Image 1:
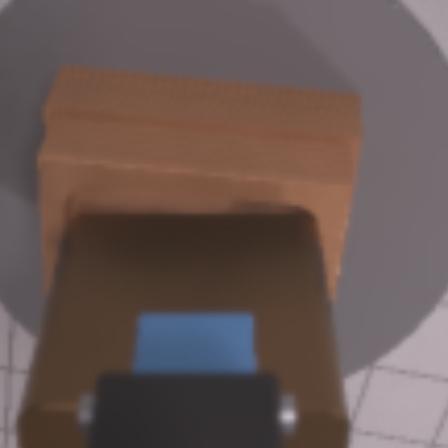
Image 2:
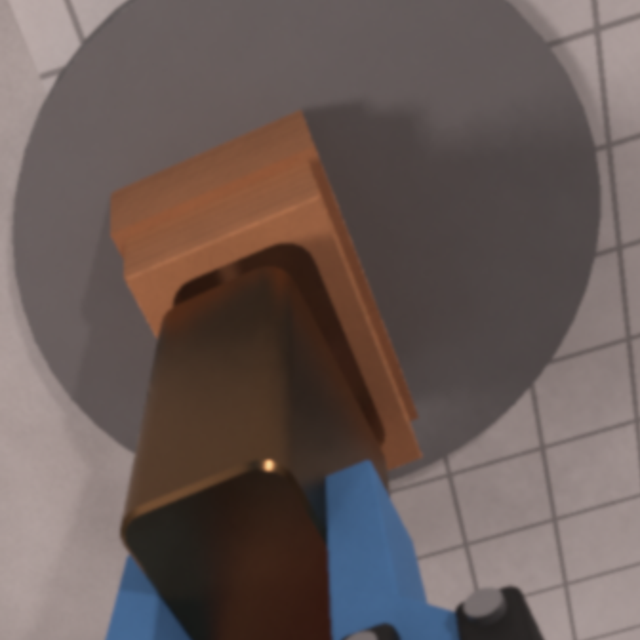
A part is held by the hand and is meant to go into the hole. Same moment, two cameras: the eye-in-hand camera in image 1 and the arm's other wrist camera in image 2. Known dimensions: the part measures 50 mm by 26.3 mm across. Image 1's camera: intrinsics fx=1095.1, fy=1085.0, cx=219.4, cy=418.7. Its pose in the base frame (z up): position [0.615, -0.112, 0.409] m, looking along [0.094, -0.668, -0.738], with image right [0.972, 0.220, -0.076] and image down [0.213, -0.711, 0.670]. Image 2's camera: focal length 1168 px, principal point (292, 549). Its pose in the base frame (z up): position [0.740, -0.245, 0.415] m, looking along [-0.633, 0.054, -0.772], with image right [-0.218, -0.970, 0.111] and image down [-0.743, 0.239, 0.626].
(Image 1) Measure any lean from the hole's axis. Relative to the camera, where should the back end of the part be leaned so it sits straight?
Away from the camera
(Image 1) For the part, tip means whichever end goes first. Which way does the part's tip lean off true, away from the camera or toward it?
Away
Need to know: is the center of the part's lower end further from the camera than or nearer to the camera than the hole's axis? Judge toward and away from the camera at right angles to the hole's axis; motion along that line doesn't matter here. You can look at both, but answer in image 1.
nearer
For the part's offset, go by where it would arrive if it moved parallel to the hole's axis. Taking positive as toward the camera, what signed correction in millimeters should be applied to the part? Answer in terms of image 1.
-1.9 mm
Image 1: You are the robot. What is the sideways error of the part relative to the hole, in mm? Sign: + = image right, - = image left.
+1.1 mm
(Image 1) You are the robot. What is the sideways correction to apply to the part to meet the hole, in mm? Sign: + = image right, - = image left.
-1.1 mm
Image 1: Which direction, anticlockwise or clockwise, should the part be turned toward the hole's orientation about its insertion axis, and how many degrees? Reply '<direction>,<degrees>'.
clockwise,4
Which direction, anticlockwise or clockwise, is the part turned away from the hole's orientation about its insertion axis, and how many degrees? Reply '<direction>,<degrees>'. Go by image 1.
anticlockwise,4
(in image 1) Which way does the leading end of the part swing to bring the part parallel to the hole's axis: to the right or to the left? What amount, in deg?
right, 3 degrees
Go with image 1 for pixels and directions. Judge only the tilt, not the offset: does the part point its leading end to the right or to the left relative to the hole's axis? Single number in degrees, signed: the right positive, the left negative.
-3
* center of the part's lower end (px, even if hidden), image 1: (192, 271)
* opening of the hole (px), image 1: (189, 253)
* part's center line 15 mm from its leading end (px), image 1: (190, 310)
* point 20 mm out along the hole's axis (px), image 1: (179, 310)
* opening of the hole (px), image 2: (284, 375)
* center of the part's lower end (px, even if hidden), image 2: (277, 398)
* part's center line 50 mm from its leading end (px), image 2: (274, 561)
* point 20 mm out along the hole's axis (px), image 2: (296, 431)
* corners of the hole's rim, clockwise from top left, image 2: (161, 291), (303, 232), (393, 449), (268, 497)
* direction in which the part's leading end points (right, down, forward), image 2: [0.00, -0.61, 0.80]
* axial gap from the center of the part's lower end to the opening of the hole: 8.9 mm
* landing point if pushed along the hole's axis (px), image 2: (273, 373)
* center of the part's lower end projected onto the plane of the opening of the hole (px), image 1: (196, 246)
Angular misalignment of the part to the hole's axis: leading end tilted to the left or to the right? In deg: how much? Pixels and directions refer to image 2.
right, 6 degrees
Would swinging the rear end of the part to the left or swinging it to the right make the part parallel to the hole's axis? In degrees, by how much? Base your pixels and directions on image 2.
right, 6 degrees
